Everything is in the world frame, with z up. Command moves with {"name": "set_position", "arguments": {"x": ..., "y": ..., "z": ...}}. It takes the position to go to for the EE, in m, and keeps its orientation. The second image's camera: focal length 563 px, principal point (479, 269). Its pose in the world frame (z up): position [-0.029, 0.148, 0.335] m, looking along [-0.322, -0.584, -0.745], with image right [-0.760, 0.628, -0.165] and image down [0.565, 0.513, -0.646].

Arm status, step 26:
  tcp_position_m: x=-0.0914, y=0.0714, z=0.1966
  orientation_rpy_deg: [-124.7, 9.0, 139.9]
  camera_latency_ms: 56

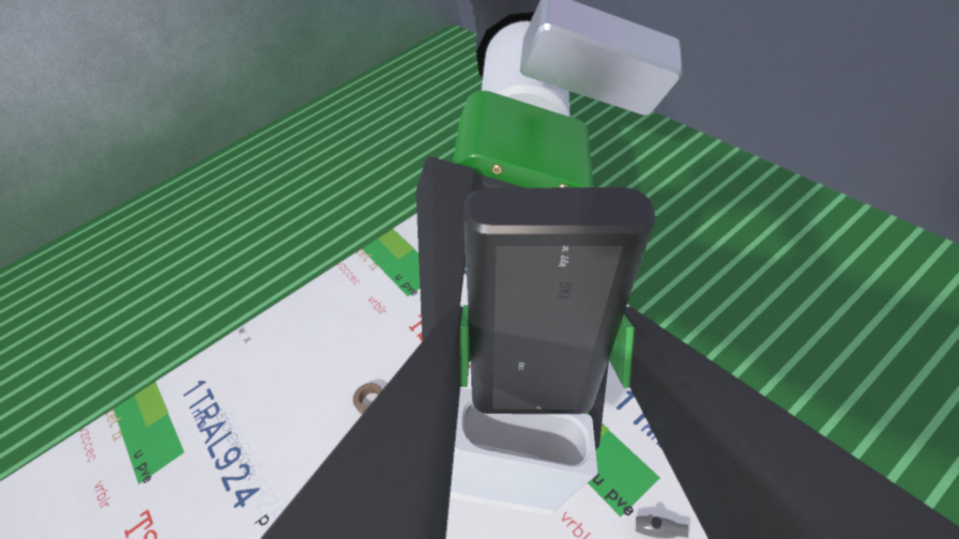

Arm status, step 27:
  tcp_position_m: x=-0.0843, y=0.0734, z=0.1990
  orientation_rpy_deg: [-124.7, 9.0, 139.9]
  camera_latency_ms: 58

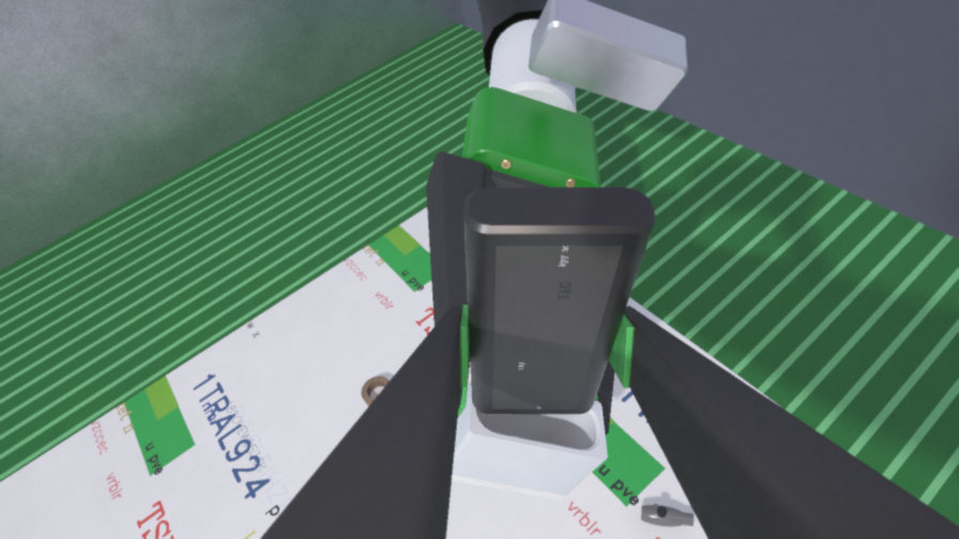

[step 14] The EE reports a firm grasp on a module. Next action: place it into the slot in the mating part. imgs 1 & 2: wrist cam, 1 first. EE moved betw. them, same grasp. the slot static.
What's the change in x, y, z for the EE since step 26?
x=0.0071, y=0.0020, z=0.0024
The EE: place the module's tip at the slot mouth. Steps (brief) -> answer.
Now at x=-0.0843, y=0.0734, z=0.1990
Move by x=0.0009, y=0.0034, z=-0.0086
x: -0.0843 + 0.0009 = -0.0834
y: 0.0734 + 0.0034 = 0.0768
z: 0.1990 - 0.0086 = 0.1904
=> {"name": "set_position", "arguments": {"x": -0.0834, "y": 0.0768, "z": 0.1904}}
